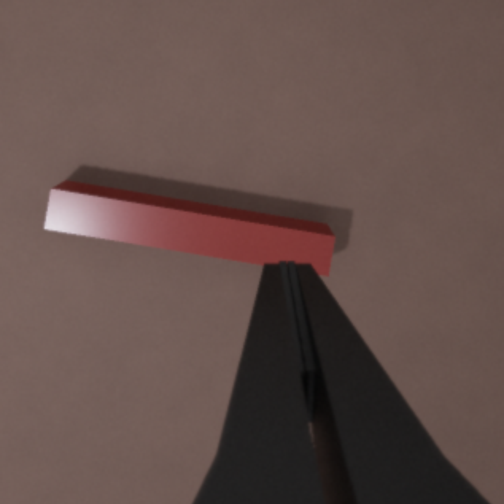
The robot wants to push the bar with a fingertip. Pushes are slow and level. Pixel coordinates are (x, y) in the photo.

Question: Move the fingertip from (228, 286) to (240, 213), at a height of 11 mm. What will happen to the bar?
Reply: It slides, and turns counterclockwise by about 20° (seen from above).
